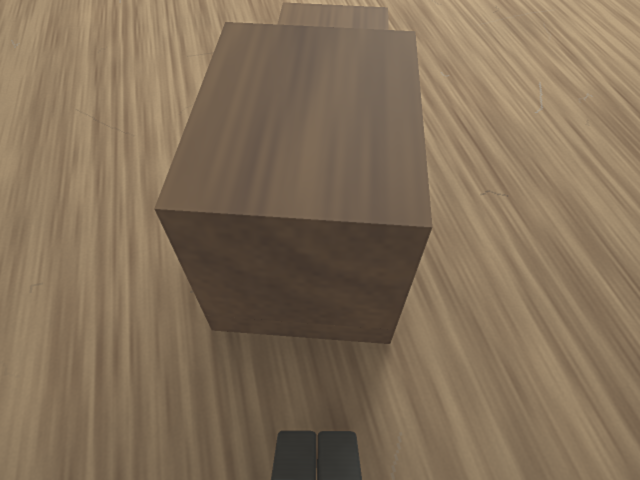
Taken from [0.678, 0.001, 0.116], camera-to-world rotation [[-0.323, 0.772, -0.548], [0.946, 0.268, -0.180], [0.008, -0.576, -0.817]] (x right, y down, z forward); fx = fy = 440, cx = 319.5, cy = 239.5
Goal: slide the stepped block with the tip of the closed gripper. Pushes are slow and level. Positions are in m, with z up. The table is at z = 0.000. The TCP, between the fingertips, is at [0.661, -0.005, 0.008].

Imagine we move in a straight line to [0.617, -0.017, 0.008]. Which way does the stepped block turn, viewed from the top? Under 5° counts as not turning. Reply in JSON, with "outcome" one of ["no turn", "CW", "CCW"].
{"outcome": "no turn"}
